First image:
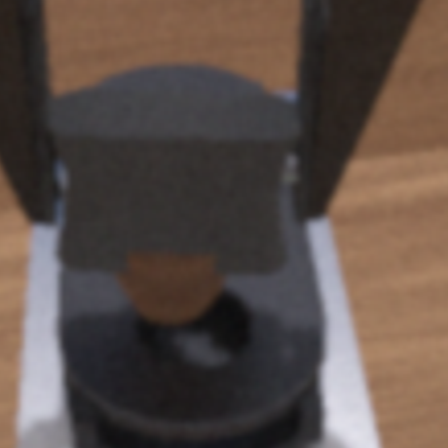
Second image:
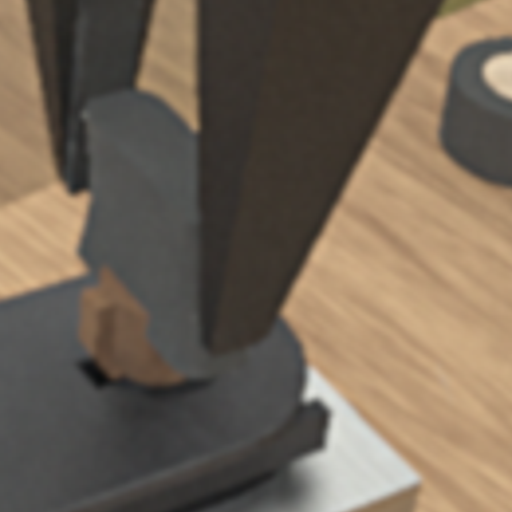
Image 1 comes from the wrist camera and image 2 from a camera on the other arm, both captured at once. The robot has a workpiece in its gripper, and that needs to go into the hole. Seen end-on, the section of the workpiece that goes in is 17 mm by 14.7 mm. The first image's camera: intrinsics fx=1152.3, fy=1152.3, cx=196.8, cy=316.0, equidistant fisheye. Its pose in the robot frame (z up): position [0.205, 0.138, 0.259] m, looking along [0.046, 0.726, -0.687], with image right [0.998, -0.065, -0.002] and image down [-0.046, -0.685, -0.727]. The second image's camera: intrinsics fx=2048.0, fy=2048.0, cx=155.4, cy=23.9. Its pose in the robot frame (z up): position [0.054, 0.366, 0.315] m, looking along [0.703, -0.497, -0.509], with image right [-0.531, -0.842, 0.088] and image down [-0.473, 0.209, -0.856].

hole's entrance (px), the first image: (194, 322)
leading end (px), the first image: (170, 297)
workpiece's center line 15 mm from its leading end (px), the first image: (172, 208)
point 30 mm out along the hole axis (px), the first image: (194, 135)
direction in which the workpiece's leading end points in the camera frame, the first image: [-0.03, 0.73, 0.68]
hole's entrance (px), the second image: (159, 351)
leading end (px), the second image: (155, 358)
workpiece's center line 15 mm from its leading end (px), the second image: (164, 256)
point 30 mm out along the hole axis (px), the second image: (182, 149)
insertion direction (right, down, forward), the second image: [-0.09, 0.86, 0.51]
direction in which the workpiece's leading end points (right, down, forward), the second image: [-0.07, 0.87, 0.48]
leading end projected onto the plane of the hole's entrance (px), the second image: (153, 372)
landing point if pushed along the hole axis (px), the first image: (170, 309)

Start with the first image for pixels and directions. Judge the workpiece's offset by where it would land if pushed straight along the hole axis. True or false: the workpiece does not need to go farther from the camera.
True

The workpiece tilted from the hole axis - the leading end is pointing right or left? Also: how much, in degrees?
2.0° left

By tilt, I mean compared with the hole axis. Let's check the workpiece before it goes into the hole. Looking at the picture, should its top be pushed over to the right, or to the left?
Left

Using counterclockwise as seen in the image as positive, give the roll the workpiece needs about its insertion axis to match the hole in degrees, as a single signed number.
2.9

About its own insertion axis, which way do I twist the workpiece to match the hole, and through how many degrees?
Counterclockwise, through 2.9 degrees.

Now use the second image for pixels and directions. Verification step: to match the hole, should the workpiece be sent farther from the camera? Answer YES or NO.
YES
